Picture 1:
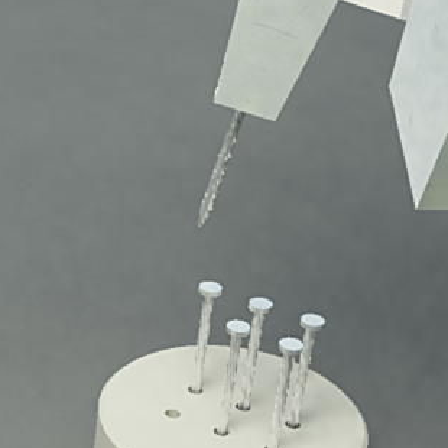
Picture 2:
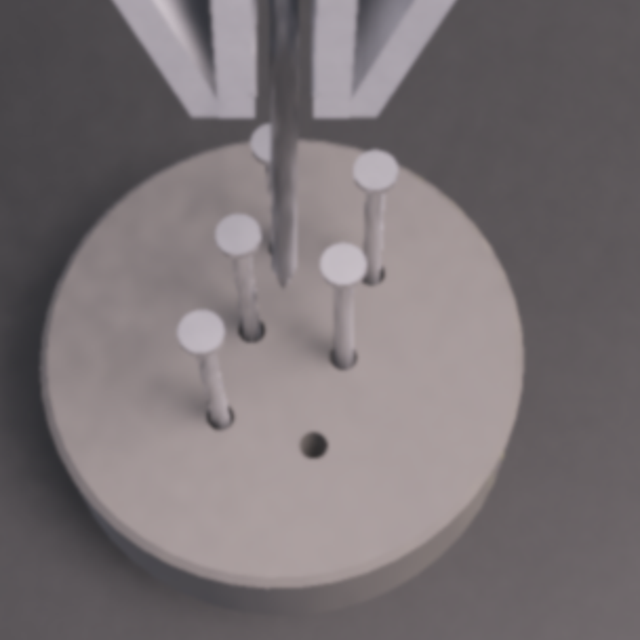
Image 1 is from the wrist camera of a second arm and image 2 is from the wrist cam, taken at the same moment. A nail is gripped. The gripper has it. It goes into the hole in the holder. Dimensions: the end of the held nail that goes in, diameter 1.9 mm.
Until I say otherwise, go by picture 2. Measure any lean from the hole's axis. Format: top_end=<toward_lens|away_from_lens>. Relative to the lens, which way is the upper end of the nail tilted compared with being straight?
top_end=away_from_lens
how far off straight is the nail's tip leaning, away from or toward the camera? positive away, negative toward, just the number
-10°
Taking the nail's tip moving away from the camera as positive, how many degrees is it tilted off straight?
-10°
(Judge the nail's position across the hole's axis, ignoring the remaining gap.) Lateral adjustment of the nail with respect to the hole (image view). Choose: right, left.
Right
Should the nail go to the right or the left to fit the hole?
It should go to the right.
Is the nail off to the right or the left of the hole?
It's off to the left.
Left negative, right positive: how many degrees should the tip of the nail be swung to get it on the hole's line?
3°
